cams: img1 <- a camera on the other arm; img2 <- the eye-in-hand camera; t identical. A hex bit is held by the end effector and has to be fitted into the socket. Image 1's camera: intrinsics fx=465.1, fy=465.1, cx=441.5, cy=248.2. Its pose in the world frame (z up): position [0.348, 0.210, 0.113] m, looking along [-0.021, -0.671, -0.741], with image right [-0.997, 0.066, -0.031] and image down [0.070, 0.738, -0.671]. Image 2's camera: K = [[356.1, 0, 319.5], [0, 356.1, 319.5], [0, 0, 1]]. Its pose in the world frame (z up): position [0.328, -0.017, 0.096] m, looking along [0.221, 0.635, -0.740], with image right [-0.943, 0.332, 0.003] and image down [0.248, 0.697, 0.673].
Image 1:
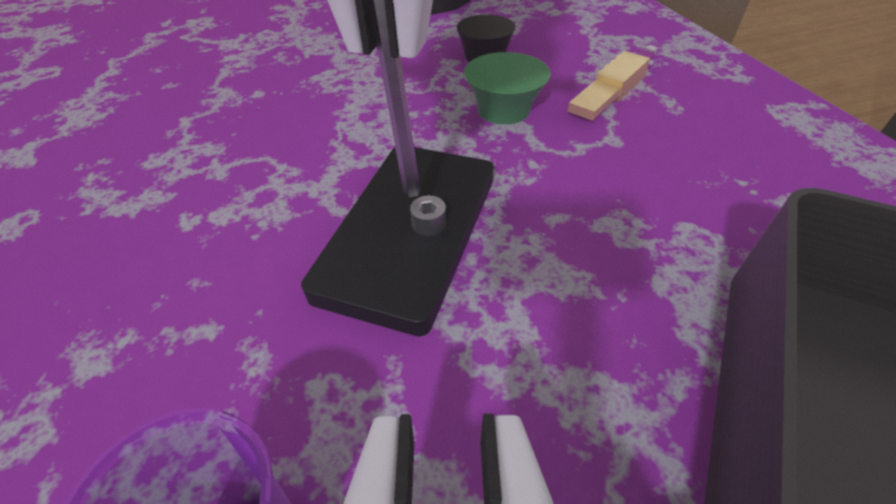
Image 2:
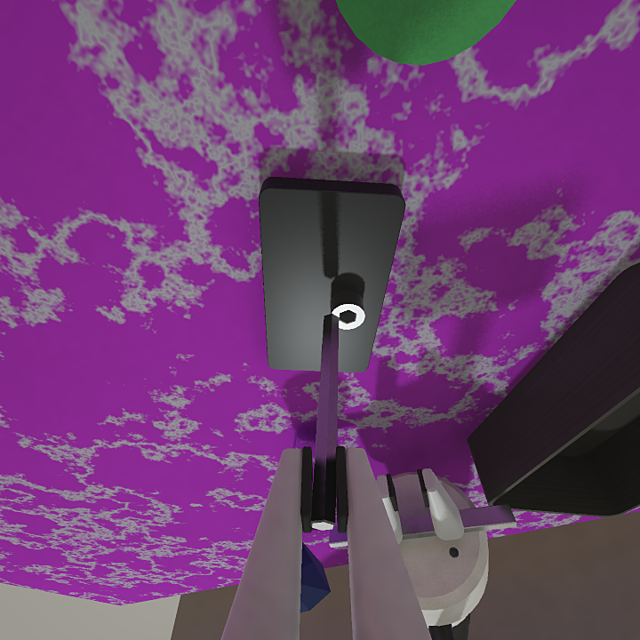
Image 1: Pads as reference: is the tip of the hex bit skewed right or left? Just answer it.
right

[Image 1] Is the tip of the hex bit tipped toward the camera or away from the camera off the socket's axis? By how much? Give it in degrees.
toward, 1°

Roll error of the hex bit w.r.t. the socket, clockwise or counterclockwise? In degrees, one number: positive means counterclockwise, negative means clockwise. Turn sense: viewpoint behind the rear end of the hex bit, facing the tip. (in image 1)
-1

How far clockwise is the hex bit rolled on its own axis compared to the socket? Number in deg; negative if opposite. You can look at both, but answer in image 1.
+1

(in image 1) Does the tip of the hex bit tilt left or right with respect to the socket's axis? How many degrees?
right, 3°

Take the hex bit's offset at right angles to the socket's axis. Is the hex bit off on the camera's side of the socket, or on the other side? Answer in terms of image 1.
the other side

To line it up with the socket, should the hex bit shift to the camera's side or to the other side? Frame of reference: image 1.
the camera's side
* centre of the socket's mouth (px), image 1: (427, 207)
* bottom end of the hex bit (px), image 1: (412, 192)
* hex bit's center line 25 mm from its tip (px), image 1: (403, 137)
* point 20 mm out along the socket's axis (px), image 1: (424, 166)
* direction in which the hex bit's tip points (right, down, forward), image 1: [0.08, 0.68, 0.73]
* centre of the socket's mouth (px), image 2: (347, 317)
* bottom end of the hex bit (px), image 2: (331, 319)
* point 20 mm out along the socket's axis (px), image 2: (351, 354)
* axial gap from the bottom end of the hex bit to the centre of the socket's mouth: 4.0 mm
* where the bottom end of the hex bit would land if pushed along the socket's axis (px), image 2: (330, 312)
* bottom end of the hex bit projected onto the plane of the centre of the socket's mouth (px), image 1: (413, 200)

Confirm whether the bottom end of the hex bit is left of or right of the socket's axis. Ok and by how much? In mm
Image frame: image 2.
left, 6.6 mm

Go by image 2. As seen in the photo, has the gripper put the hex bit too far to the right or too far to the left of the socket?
It has put it too far to the left.

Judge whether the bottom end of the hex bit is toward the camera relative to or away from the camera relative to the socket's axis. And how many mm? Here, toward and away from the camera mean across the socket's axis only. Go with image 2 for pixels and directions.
toward, 3.2 mm
